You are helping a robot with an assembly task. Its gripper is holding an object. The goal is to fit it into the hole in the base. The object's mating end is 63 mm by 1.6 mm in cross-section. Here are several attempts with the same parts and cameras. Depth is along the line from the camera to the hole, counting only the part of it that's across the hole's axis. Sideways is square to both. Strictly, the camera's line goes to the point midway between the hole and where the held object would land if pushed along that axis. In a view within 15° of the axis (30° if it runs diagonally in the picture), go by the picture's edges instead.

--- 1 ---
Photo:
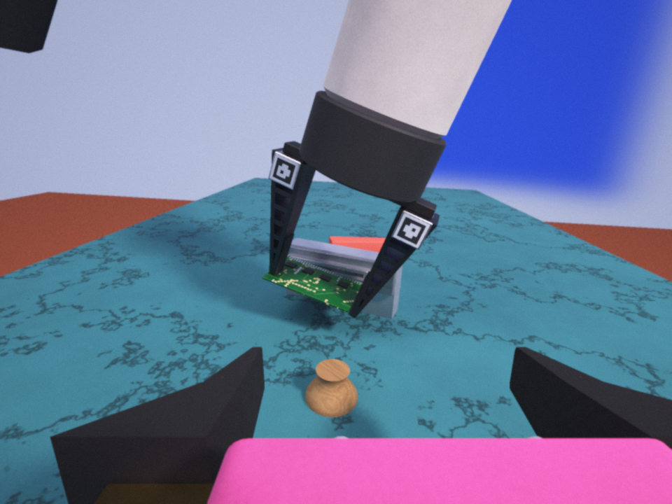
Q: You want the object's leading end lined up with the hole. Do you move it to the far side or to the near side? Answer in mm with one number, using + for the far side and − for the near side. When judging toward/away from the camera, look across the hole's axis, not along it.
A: 2
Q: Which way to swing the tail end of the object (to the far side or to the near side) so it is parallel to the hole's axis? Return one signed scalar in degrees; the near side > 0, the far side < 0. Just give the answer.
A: -1
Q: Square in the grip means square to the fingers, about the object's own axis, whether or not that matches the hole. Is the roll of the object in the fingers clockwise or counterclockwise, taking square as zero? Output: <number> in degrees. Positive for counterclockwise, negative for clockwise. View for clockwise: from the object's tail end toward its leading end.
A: 7
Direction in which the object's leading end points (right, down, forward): [0.33, -0.35, 0.88]

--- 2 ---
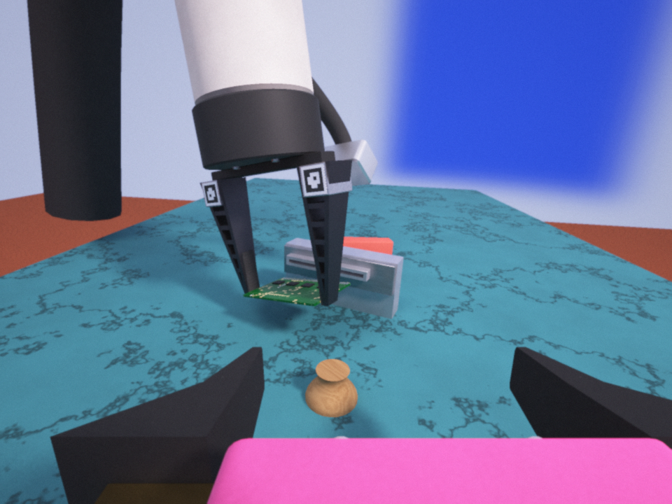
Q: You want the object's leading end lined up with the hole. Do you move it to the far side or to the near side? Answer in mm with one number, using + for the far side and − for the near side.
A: -2
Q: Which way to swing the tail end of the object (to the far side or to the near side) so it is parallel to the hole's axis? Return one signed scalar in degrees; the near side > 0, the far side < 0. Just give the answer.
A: 7
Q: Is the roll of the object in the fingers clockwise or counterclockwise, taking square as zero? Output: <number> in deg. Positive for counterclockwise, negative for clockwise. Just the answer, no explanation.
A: 0
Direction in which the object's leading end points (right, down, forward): [0.56, -0.24, 0.79]

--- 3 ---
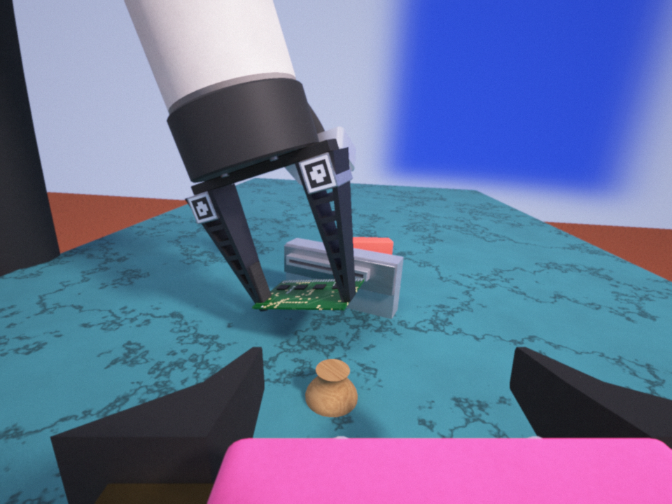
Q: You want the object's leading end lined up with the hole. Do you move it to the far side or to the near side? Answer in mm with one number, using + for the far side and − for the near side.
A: 8
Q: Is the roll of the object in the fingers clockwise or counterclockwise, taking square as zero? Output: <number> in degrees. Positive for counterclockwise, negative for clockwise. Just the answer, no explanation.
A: -6
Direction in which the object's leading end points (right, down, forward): [0.36, -0.34, 0.87]

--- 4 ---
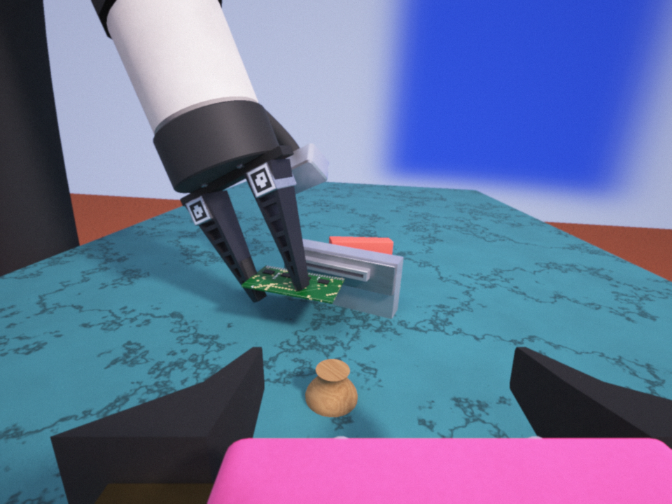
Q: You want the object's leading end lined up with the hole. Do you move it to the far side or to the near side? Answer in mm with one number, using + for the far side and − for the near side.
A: -10
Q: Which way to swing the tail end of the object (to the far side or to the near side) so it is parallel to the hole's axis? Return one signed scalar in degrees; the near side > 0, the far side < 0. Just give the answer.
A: -9
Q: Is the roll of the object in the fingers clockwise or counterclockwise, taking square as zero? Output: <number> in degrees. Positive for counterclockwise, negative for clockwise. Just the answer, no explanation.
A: -29
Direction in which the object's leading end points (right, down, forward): [0.22, -0.29, 0.93]

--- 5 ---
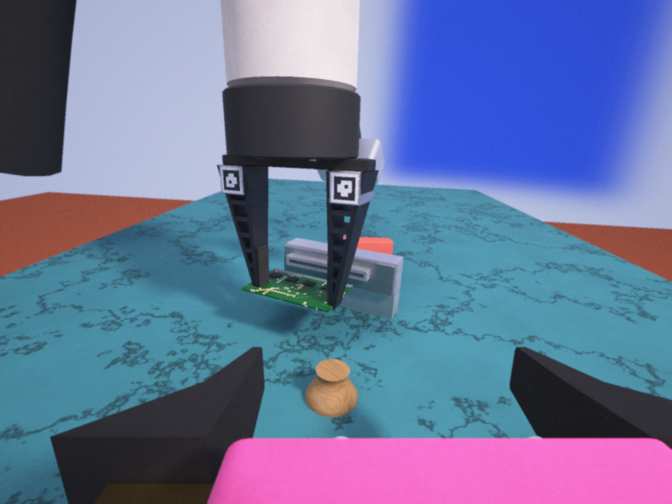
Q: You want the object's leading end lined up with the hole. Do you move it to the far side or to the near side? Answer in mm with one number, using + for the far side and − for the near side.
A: 0
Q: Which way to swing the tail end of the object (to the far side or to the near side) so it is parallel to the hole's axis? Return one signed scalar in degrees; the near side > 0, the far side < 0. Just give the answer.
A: 0
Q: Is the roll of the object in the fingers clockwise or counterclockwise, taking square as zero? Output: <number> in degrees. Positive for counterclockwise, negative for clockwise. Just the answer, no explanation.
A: -2
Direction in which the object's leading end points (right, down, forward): [0.41, -0.28, 0.87]

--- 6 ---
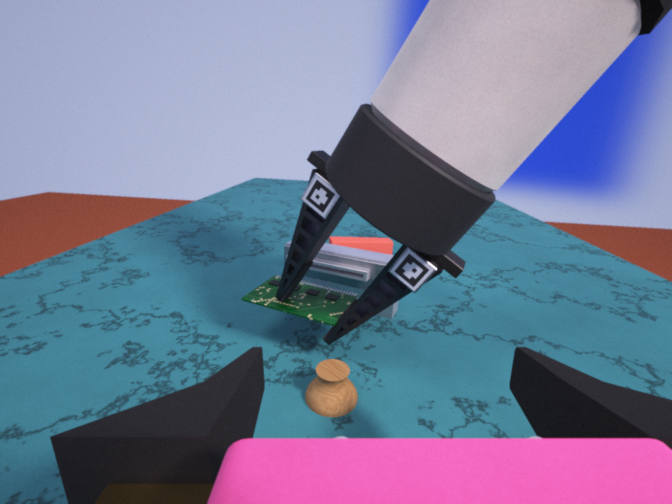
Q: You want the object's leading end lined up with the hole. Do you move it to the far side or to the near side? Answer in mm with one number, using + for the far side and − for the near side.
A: 4
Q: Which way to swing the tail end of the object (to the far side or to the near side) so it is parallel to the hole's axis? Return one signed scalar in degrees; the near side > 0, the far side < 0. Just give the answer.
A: 0
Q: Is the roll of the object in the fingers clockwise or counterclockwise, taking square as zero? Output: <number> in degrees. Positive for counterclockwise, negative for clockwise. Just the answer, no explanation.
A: 30
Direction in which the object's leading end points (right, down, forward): [0.38, -0.31, 0.87]

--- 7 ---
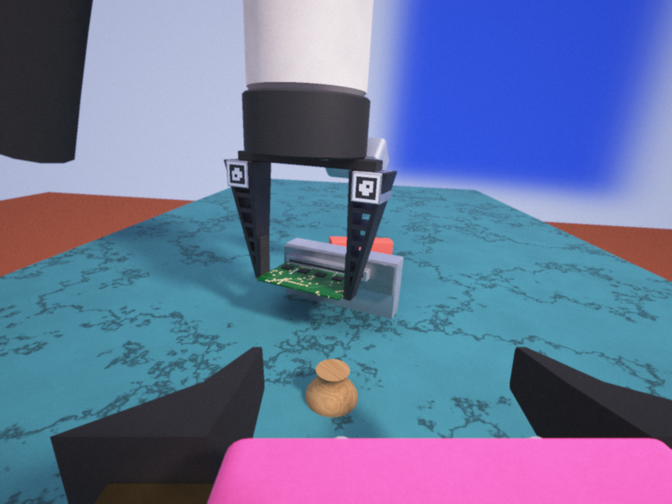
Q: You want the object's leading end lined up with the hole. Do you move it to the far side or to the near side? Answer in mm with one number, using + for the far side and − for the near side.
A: 0
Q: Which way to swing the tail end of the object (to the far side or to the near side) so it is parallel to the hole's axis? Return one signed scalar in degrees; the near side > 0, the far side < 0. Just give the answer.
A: 0
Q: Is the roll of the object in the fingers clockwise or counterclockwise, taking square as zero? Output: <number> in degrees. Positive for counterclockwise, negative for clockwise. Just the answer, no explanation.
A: 0
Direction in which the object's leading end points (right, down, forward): [0.41, -0.28, 0.87]

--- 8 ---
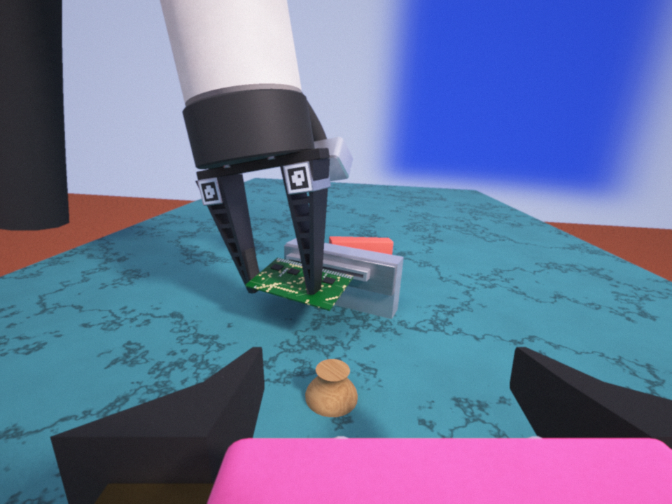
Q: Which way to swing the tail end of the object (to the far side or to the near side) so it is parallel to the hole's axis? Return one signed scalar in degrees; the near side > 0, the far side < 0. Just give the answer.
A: 7
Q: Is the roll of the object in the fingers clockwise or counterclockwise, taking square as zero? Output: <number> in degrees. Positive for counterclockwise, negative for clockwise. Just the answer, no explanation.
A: -15
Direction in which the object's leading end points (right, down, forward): [0.40, -0.45, 0.80]
